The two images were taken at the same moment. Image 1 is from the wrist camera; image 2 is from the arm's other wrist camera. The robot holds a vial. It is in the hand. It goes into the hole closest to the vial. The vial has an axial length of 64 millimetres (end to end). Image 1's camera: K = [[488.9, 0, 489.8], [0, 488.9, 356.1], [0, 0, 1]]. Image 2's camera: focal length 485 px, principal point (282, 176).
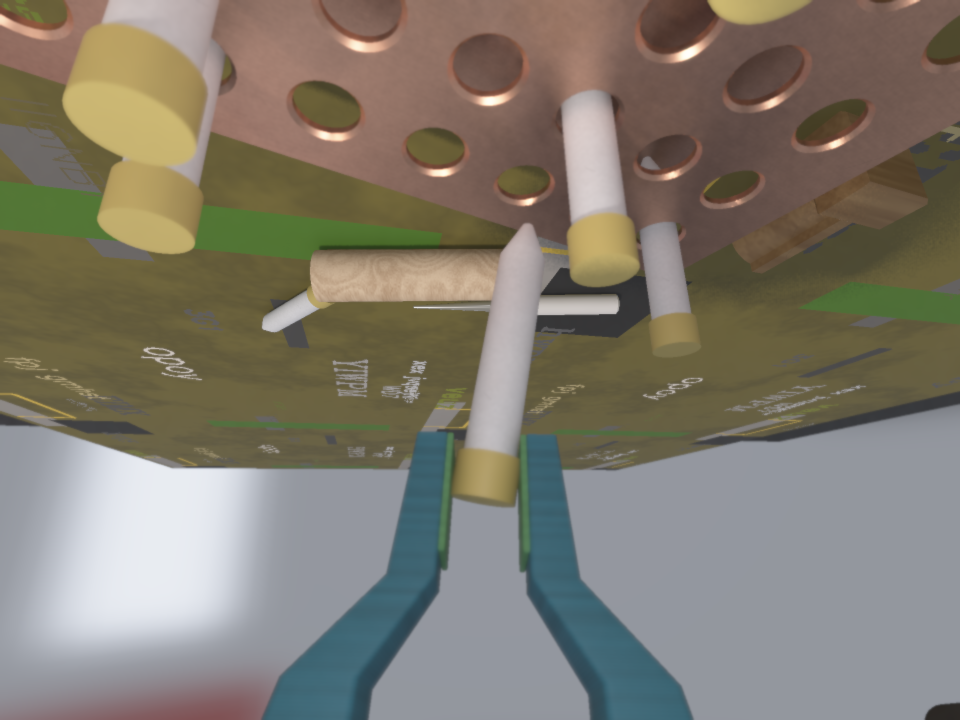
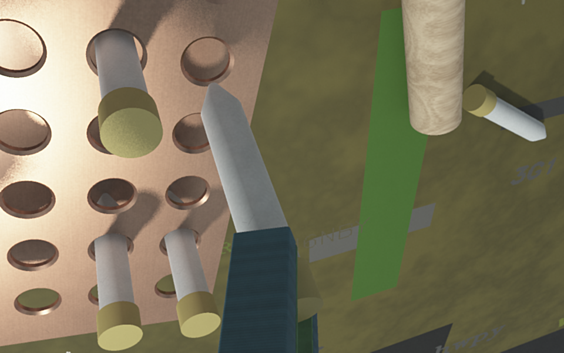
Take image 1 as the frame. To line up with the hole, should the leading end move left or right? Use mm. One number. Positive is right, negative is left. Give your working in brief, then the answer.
Leading end at (527, 226), hole at (524, 186)
Gap along the axis ≈ 12.8 mm
Pushed straight in, it lands at (525, 182)
Its miss has a component of 1.5 px right
Scale that way ≈ 4.02 px/mm
Offset = 1.5 / 4.02 = 0.4 mm
=> -0.4
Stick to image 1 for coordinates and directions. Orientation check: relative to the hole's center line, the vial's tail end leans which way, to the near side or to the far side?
Near side
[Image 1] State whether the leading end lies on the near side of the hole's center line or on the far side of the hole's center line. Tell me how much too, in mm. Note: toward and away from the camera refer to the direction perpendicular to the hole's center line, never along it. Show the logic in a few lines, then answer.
Image 1: leading end at (527, 226), hole at (524, 186)
Image 2: leading end at (213, 86), hole at (207, 62)
Let g be the gap along the axis, d the offset away from image 1's camera, and s the offset to the right in image 1
s ≈ 0.4 mm
In image 1 it looks 9.2 mm out along the axis: 0.79 g + 0.62 d = 9.2
In image 2 it looks -1.5 mm across the axis (right is positive): 1.0 d - 0.08 s = -1.5
Solving: g = 12.8 mm, d = -1.5 mm
=> 1.5 mm to the near side
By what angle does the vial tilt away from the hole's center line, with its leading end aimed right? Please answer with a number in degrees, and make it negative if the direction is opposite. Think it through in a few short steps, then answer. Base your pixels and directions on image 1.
Leading end at (527, 226)
50 mm back along its center line: (494, 427)
If it were straight, that would be at (539, 434)
The difference has a component of 43.7 px left
At about 4.91 px/mm, that's 43.7 / 4.91 = 8.9 mm
Its tail end leans asin(8.9 / 50) = 10° that way, so its leading end points right
=> 10
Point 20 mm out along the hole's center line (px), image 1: (527, 256)
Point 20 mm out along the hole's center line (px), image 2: (225, 98)
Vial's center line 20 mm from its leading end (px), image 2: (232, 141)
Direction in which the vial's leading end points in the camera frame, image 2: [-0.31, -0.76, 0.57]
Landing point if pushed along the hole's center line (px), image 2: (202, 63)
